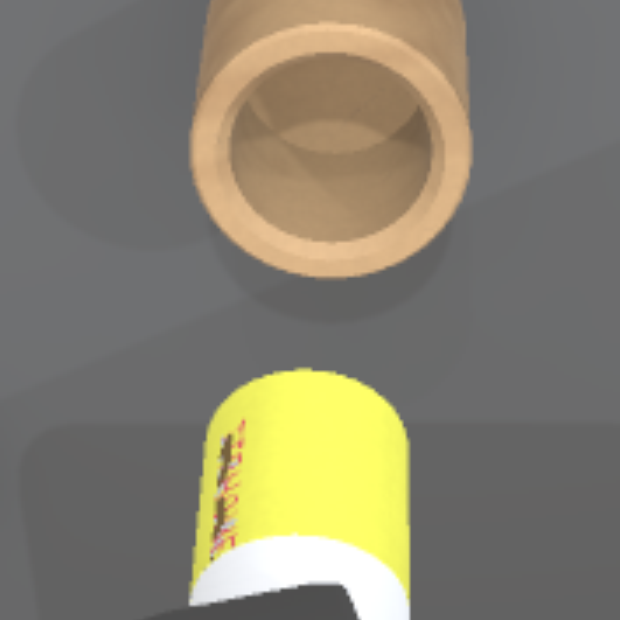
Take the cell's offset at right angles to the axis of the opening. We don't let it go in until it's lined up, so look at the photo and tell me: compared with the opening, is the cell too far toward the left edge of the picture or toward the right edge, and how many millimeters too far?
Toward the left edge, 0.8 mm
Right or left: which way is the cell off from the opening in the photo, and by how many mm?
Left, 0.8 mm
